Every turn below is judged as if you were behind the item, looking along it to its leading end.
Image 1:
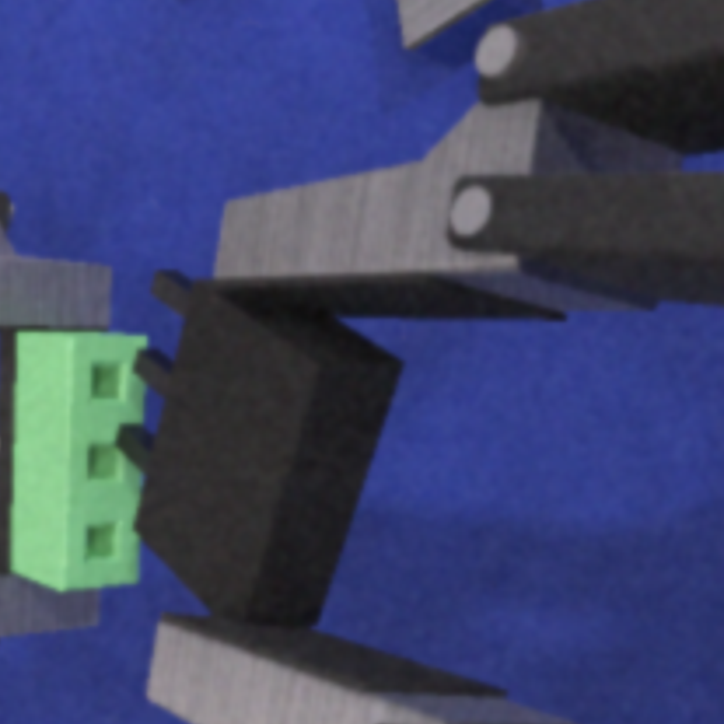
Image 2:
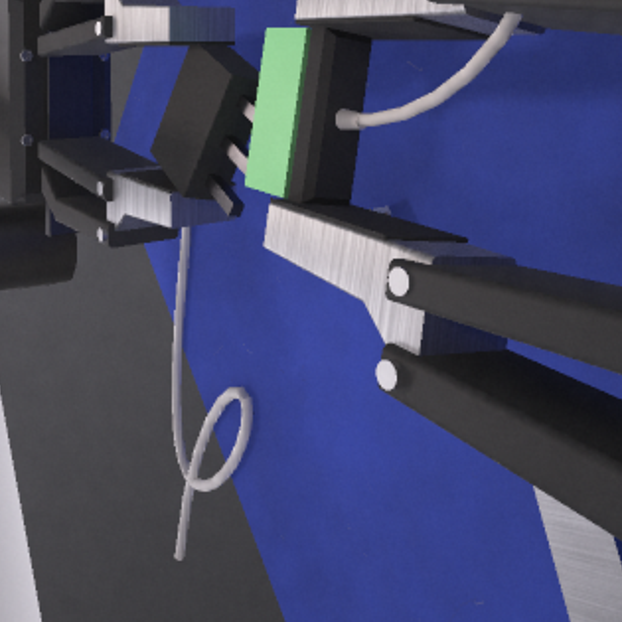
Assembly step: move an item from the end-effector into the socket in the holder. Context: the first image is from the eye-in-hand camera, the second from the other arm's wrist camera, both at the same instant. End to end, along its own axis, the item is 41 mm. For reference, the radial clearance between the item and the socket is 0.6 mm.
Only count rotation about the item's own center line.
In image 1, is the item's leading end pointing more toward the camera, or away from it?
Away
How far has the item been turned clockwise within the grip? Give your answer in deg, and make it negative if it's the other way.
-12
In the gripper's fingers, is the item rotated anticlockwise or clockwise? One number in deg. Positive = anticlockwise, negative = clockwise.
12
